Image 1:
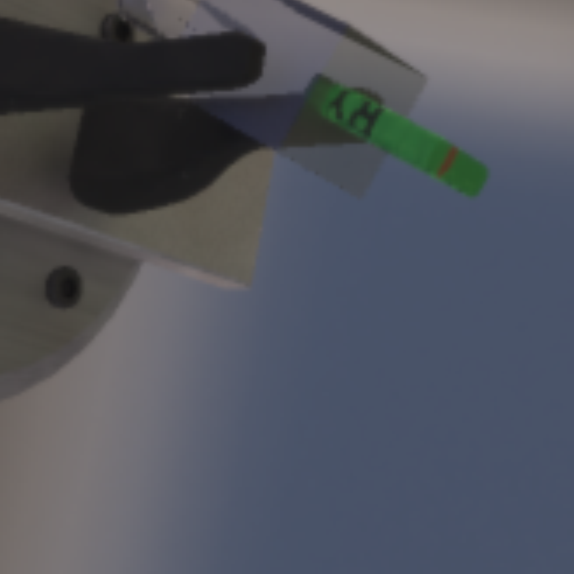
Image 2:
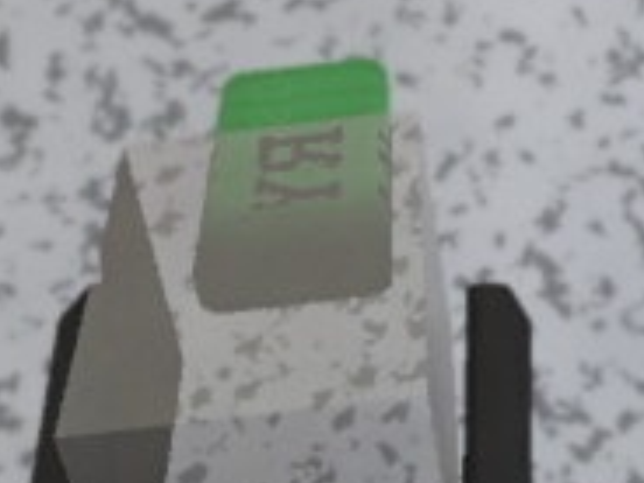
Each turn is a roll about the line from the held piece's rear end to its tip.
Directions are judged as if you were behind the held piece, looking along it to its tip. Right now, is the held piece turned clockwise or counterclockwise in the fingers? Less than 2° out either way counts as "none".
Counterclockwise
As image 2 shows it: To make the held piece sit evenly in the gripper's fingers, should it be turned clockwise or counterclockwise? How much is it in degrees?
6° clockwise
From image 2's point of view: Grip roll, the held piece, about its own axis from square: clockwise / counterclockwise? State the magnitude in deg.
6° counterclockwise
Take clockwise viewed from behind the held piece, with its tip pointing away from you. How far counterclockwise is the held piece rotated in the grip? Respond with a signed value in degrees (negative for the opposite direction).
6
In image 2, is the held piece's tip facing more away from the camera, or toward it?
Away
